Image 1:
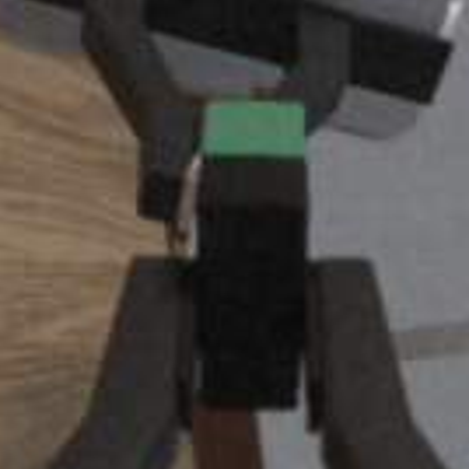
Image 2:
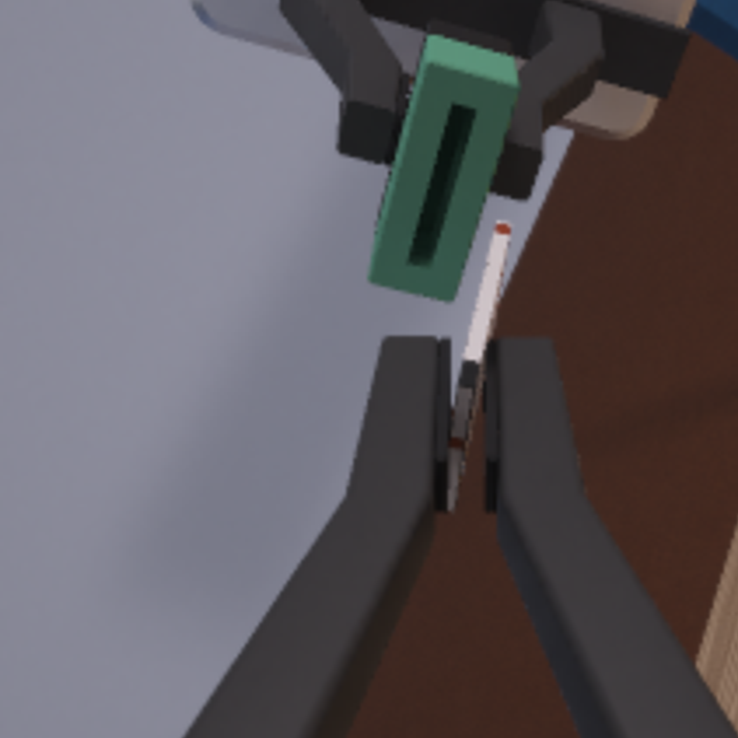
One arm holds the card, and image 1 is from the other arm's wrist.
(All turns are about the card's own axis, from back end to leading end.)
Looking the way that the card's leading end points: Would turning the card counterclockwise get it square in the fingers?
yes
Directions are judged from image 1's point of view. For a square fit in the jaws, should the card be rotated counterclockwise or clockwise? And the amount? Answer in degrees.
clockwise, 6 degrees
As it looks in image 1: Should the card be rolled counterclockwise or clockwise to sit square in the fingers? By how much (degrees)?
clockwise, 6 degrees
